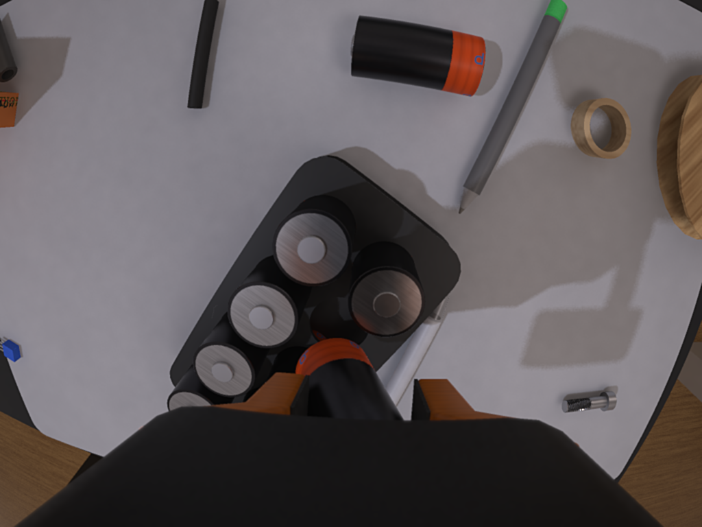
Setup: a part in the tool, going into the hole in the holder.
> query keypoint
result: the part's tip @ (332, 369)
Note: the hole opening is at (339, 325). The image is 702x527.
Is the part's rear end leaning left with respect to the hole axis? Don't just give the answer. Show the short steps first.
Tip at (332, 369)
20 mm back along its center line: (346, 404)
If it were straight, that would be at (326, 404)
The difference has a component of 19.9 px right
At about 3.23 px/mm, that's 19.9 / 3.23 = 6.2 mm
Its rear end leans asin(6.2 / 20) = 18° that way, so its tip points left
Answer: no
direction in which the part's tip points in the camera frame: [-0.27, -0.31, 0.91]
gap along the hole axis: 35.1 mm
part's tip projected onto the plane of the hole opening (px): (339, 324)
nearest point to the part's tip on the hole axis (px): (332, 369)
